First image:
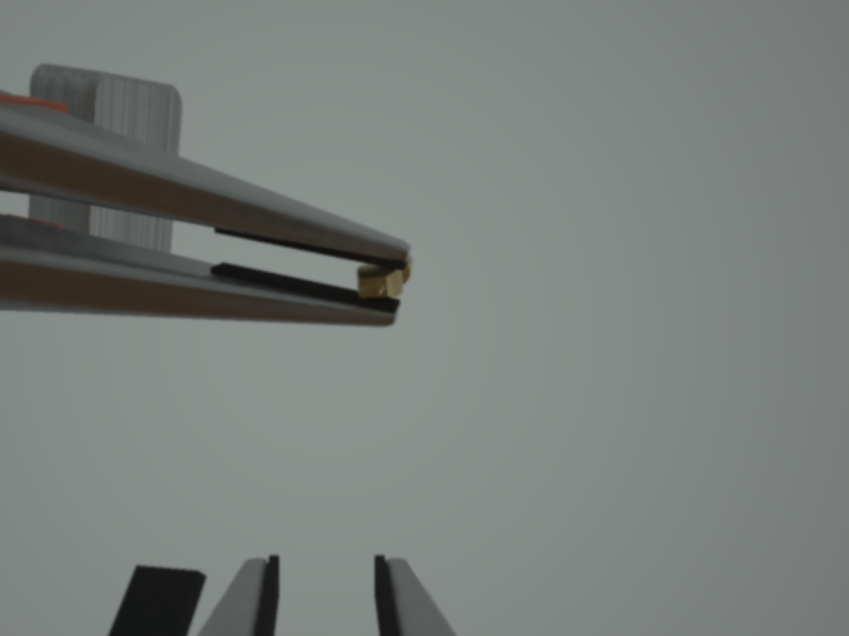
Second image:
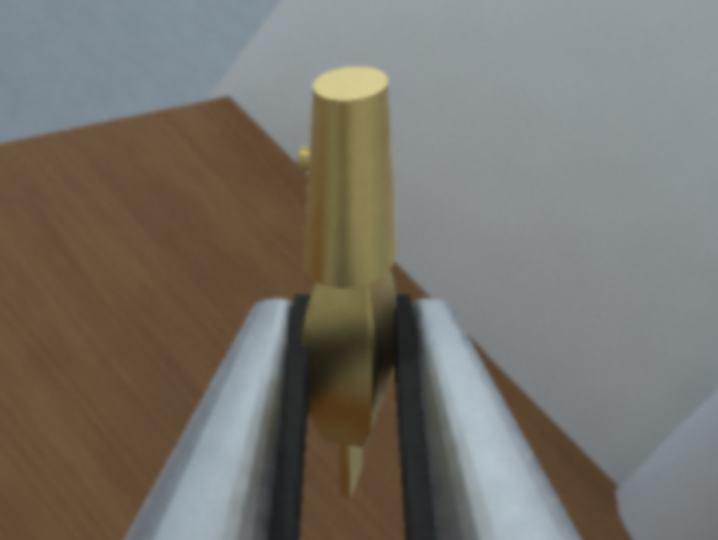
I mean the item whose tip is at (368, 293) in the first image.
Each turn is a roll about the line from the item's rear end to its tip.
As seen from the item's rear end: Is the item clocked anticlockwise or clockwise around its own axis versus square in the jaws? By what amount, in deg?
clockwise, 15 degrees
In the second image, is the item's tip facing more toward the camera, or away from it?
away
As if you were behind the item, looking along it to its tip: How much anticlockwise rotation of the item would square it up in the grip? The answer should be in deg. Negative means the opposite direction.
15
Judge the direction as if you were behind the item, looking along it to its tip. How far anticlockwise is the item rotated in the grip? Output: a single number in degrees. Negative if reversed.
-15
